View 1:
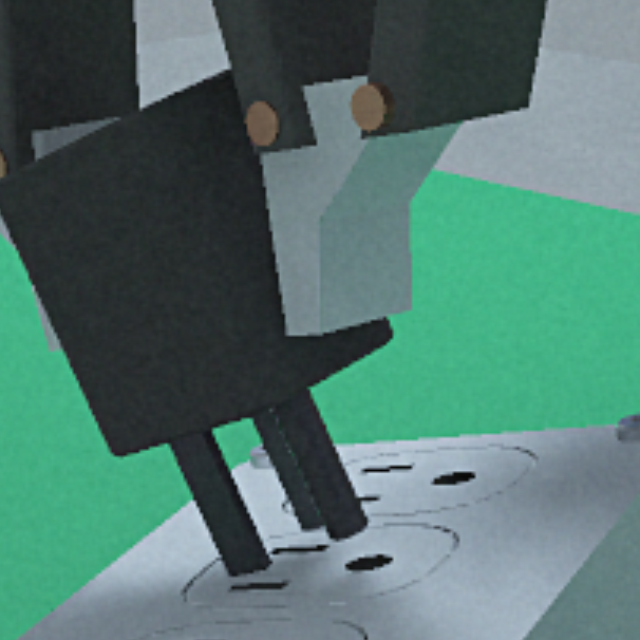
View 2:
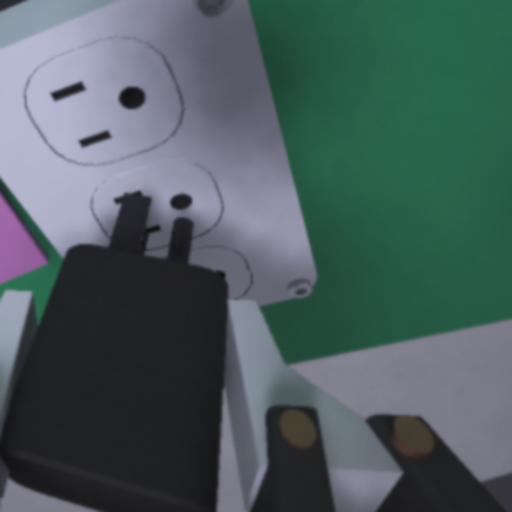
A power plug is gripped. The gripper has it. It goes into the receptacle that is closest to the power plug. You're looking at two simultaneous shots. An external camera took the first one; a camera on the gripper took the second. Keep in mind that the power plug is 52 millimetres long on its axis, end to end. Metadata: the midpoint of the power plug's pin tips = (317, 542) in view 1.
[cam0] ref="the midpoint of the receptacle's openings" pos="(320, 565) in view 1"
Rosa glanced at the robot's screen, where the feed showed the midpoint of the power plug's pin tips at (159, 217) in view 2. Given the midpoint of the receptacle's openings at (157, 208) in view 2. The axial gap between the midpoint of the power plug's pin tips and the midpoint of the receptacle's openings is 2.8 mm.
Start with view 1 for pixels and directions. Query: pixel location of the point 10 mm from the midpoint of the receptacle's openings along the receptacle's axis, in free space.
(305, 482)
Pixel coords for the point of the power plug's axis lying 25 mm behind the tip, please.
(226, 342)
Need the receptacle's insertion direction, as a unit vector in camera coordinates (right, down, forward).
[0.19, 0.94, 0.28]
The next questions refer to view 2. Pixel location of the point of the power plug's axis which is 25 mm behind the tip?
(137, 320)
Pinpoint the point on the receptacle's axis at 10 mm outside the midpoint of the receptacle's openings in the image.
(161, 242)
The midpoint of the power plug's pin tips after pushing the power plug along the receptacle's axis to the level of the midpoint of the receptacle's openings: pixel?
(157, 208)
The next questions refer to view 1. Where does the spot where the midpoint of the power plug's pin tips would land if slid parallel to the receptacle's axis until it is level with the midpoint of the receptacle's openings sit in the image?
(321, 565)
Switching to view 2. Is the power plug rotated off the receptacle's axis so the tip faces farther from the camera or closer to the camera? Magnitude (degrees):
4° closer
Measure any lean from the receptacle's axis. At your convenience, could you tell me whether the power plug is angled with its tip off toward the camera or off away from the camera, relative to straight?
Toward
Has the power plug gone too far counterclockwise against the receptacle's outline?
No
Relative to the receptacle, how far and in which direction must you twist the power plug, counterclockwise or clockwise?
Twist it 23° counterclockwise.
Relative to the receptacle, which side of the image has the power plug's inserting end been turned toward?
Right
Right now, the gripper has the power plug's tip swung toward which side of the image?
Right
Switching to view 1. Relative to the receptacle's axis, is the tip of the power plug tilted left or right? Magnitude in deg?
14° right
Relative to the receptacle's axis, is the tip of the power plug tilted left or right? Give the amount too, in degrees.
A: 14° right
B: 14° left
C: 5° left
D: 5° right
A
